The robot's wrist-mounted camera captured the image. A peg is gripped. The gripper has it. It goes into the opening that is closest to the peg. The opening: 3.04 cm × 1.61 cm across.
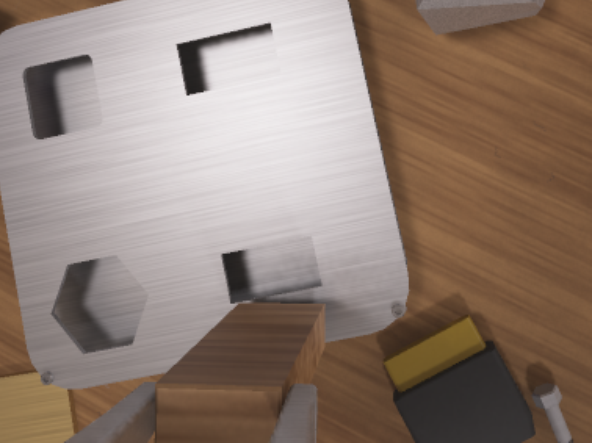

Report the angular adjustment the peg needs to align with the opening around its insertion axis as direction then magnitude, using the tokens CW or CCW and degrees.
CCW 11

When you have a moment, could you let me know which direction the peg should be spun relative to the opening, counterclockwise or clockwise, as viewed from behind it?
Counterclockwise

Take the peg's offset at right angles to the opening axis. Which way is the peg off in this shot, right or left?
It's off to the right.

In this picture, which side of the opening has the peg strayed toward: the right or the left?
It has strayed toward the right.

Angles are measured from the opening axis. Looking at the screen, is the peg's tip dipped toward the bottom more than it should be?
Yes

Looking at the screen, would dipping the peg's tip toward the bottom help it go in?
No

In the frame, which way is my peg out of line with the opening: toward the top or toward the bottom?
bottom
